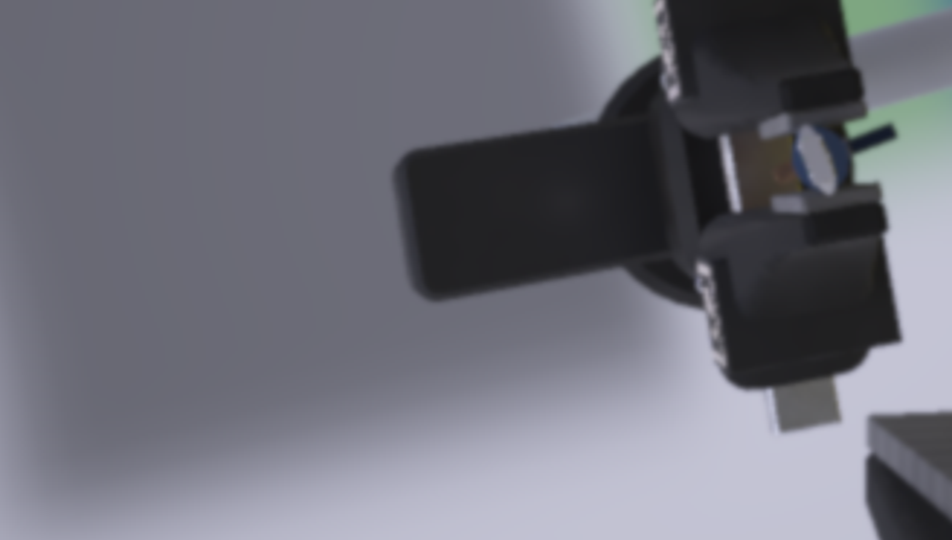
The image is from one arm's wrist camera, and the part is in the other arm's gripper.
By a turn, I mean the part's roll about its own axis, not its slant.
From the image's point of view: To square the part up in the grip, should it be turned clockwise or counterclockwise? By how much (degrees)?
12 deg clockwise
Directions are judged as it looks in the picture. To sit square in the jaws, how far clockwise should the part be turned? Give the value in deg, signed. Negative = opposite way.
12
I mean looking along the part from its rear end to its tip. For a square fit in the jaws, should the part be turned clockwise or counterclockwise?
counterclockwise
